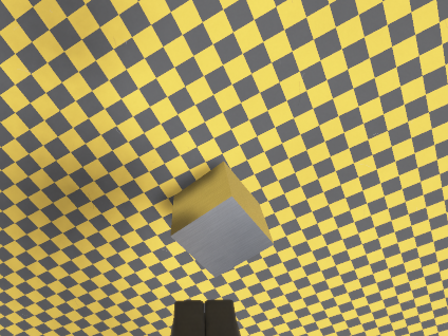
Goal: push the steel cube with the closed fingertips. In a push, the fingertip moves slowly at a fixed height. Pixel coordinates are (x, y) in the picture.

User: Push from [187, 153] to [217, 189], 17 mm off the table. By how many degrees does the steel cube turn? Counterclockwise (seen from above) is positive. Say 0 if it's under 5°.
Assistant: -23
